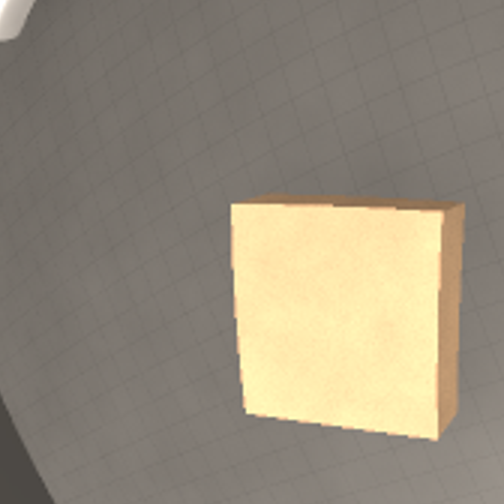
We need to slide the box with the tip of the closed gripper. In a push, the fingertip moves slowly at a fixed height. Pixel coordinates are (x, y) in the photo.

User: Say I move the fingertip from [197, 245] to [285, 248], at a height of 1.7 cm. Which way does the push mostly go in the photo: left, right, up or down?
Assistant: right

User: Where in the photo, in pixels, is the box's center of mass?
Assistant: [344, 311]

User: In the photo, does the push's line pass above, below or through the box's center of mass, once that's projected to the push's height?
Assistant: Above it

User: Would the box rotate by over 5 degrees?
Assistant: Yes.
